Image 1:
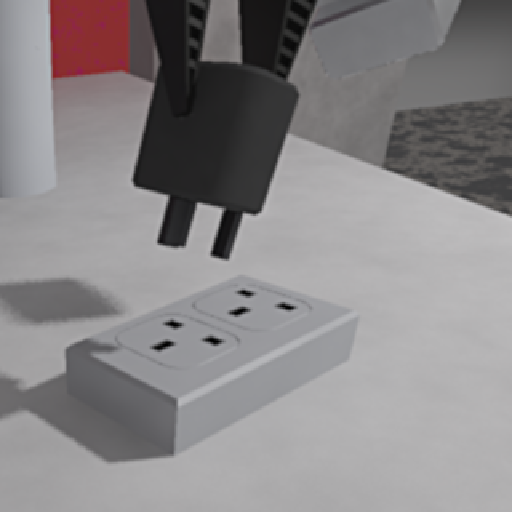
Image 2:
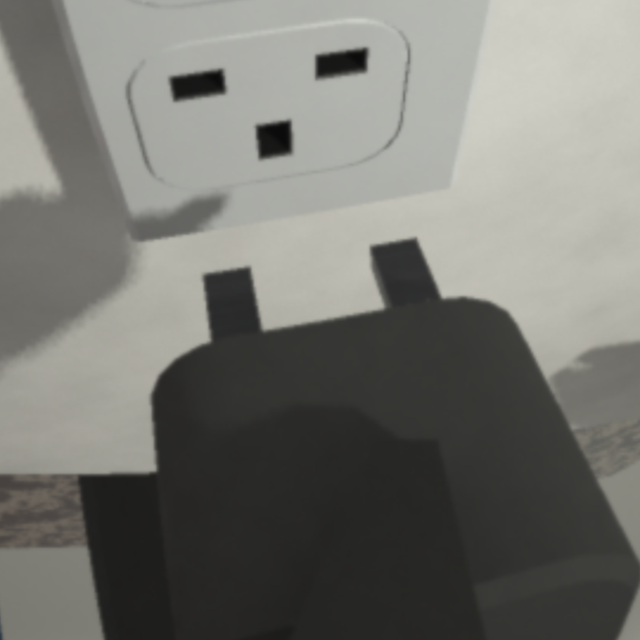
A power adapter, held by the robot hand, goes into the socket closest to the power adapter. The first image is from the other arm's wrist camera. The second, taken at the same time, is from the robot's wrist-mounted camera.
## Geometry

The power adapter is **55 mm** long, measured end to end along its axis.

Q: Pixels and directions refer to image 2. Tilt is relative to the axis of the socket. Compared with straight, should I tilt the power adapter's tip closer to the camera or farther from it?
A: Closer to the camera.
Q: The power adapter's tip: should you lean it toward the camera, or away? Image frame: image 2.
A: toward
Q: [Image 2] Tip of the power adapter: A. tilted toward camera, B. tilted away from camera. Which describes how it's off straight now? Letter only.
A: B
